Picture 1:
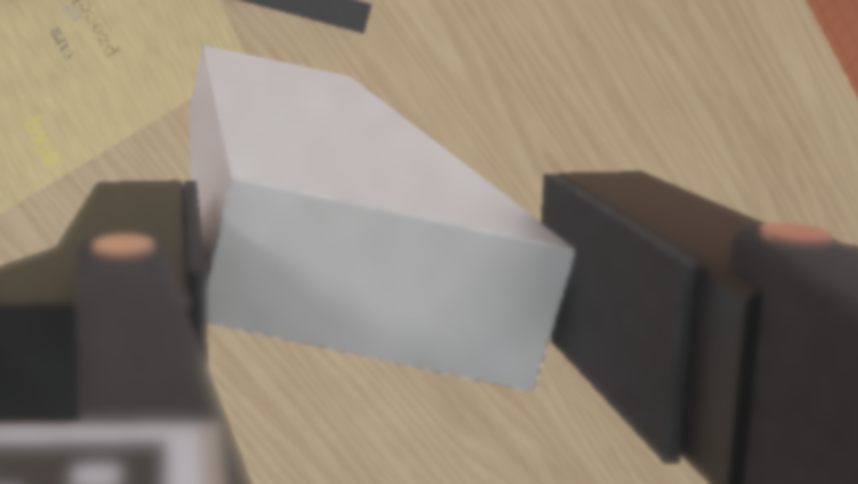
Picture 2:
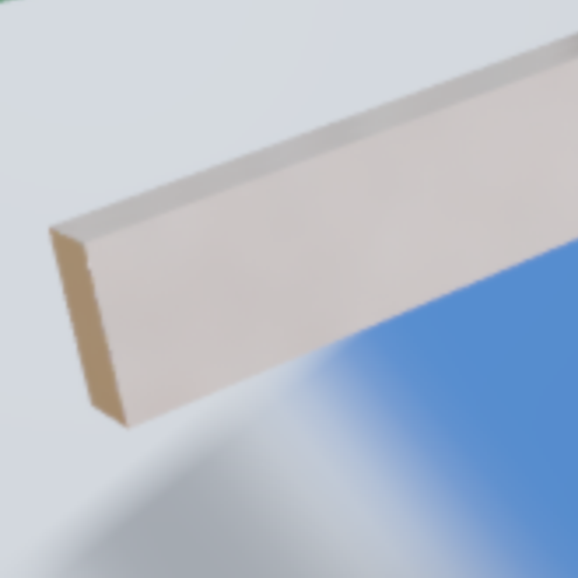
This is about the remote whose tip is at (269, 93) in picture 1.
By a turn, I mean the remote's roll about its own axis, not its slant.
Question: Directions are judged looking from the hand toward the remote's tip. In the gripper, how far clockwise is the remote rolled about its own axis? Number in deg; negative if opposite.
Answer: 13.3
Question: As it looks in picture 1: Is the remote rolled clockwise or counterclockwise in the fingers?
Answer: Clockwise
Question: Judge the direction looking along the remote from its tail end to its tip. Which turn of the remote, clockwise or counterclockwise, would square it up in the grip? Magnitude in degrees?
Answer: Counterclockwise, 13.3°
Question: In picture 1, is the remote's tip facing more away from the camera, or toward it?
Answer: Away
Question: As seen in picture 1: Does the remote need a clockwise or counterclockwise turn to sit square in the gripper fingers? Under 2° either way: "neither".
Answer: Counterclockwise
